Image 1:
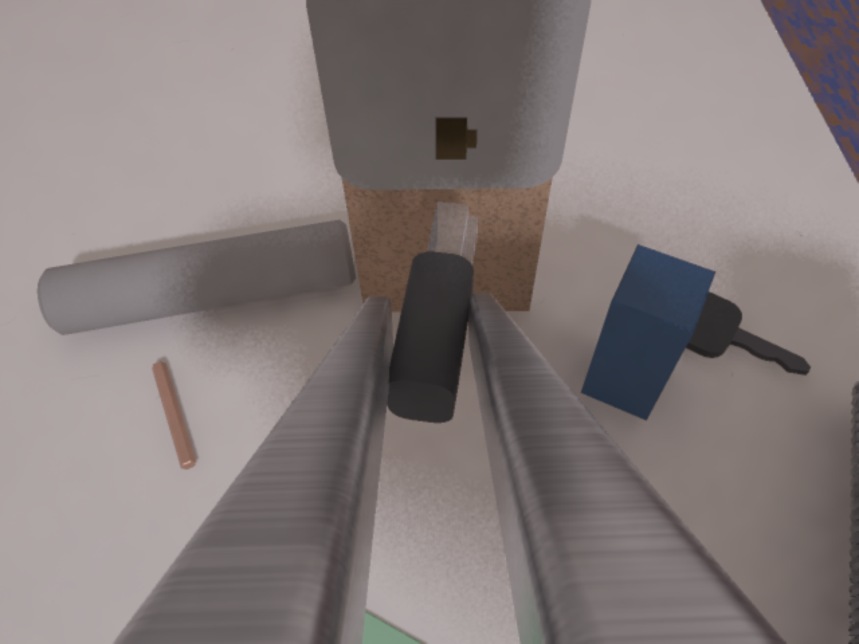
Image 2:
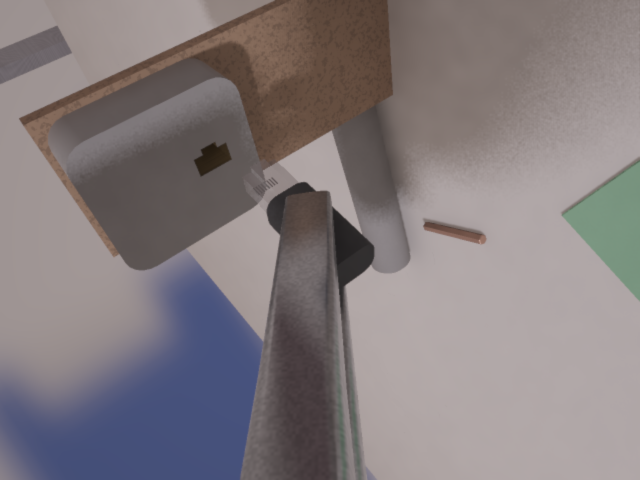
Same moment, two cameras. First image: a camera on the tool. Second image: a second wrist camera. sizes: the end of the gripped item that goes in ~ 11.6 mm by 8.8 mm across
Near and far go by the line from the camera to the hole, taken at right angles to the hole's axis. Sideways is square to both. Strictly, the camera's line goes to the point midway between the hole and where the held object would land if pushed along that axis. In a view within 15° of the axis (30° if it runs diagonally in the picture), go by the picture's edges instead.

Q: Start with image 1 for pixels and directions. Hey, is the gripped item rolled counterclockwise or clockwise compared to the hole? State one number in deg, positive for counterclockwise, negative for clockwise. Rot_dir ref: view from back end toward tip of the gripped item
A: 0
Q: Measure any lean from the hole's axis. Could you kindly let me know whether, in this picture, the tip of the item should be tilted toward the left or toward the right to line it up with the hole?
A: The tip should be tilted toward the left.
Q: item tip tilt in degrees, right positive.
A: 8
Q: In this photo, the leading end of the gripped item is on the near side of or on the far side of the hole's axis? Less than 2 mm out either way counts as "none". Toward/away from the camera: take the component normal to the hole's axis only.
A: far side
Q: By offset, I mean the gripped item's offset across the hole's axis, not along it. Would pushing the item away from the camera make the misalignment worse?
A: Yes
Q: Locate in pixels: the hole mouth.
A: (451, 139)
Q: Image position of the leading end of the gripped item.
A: (452, 221)
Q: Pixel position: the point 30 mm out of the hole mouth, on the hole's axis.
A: (453, 241)
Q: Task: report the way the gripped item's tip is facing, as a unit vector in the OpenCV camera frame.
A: [0.15, -0.82, 0.55]
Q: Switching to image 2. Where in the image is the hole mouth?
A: (213, 159)
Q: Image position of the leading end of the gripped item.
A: (259, 174)
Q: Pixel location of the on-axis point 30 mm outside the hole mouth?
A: (261, 204)
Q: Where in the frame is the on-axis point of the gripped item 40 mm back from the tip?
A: (341, 257)
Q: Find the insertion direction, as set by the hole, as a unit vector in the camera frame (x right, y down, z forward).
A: [-0.59, -0.53, 0.61]
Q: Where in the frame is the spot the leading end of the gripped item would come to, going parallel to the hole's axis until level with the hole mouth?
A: (230, 149)
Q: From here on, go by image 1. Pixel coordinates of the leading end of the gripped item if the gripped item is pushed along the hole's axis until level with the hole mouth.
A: (451, 161)
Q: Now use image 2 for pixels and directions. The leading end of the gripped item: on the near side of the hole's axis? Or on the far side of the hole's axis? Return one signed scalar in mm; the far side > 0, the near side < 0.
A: 2.5
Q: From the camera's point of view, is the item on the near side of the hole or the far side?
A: The far side.
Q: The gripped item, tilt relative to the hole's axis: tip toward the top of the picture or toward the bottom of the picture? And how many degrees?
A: up, 3°
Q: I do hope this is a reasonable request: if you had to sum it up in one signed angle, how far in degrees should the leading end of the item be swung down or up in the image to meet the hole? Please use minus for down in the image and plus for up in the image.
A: -3°
